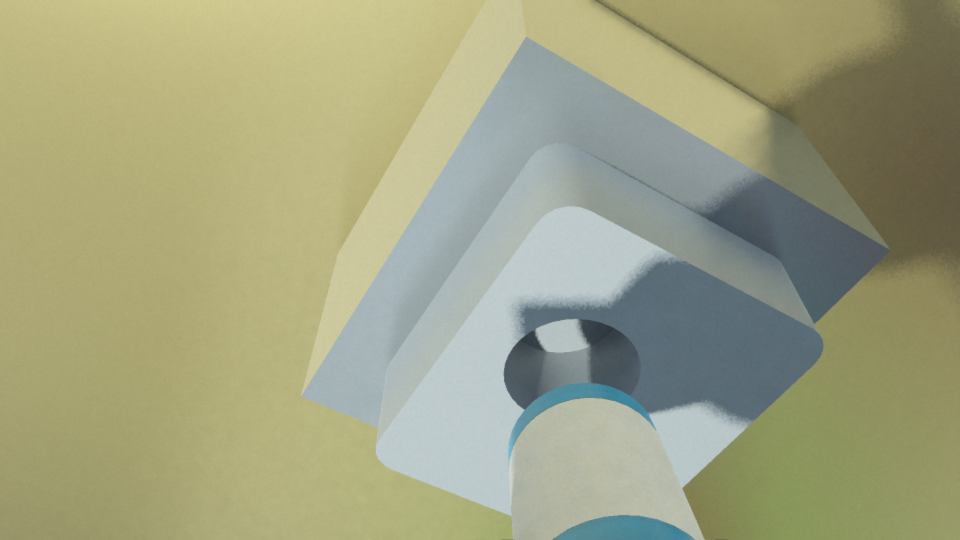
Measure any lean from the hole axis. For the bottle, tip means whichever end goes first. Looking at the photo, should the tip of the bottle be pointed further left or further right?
It should be pointed further right.
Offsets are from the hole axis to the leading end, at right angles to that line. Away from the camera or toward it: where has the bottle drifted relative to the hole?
Toward it
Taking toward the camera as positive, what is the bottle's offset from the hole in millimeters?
5.9 mm
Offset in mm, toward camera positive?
5.9 mm
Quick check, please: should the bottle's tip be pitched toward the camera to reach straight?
Yes
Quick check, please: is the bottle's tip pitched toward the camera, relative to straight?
No
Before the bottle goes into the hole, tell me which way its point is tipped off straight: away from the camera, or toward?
Away
